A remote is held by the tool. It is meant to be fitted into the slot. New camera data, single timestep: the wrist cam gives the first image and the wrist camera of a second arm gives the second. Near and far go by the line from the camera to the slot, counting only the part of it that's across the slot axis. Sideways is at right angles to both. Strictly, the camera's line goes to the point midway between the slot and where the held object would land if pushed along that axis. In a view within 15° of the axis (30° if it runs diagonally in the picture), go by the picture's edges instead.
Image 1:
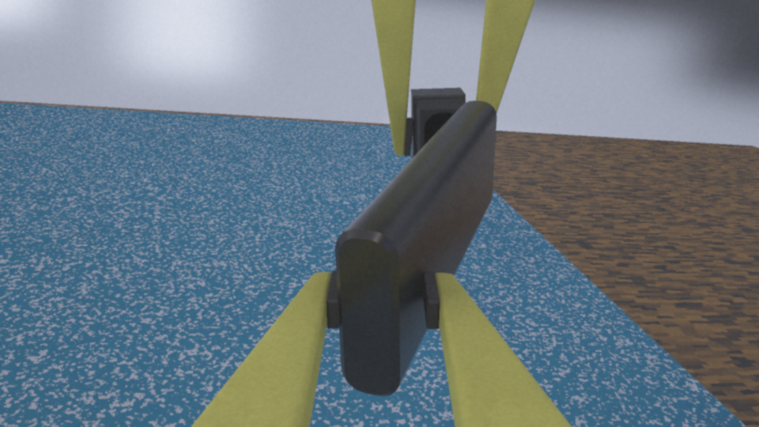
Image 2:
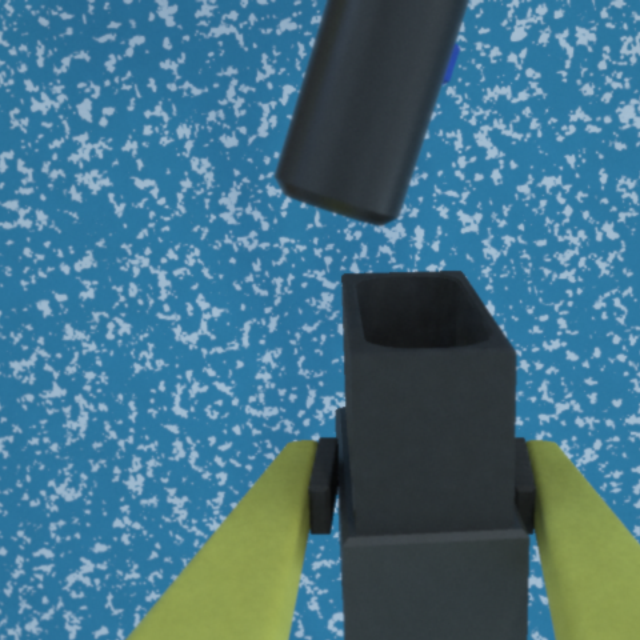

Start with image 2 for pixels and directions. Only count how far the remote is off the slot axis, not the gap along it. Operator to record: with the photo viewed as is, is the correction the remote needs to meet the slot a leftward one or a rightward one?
Rightward
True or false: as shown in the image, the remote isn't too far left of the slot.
False
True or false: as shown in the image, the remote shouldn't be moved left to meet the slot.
True
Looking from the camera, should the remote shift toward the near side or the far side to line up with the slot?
Far side
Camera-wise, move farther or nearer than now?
Farther
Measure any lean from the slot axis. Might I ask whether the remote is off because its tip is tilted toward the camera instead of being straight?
Yes
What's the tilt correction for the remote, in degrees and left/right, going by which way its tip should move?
19° right
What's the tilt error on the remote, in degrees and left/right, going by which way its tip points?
19° left
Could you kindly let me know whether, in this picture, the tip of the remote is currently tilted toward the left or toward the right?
The tip is tilted toward the left.
